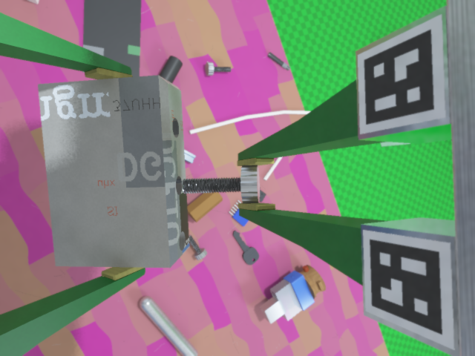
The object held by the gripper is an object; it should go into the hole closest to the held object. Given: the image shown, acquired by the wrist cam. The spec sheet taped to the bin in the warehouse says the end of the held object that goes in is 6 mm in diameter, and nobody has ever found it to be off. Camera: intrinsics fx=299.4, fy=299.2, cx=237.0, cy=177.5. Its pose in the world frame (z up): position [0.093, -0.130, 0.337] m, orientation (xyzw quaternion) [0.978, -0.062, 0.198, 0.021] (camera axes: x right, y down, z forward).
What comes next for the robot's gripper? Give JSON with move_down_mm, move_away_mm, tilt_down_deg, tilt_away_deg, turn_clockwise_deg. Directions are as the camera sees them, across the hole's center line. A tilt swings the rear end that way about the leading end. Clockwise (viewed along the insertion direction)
{"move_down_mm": -0.3, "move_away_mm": -0.3, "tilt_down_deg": 0, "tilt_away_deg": 0, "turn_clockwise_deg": 0}
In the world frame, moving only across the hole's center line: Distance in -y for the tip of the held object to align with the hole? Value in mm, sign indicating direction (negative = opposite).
-0.3
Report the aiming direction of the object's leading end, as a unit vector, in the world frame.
[-0.86, 0.07, -0.51]
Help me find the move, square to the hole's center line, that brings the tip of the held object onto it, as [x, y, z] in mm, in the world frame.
[-0.1, 0.3, 0.2]
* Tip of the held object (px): [184, 186]
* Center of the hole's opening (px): [179, 185]
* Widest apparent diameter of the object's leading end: 15 px
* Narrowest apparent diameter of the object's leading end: 5 px
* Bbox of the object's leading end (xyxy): [181, 178, 186, 193]
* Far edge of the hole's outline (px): [182, 185]
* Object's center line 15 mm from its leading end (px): [222, 185]
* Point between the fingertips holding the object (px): [246, 184]
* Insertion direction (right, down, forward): [-0.99, 0.03, 0.13]
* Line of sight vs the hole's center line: 71°
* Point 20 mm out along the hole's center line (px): [230, 184]
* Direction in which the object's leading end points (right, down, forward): [-0.99, 0.03, 0.13]
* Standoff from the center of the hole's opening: 1.9 mm
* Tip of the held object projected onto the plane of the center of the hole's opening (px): [179, 186]
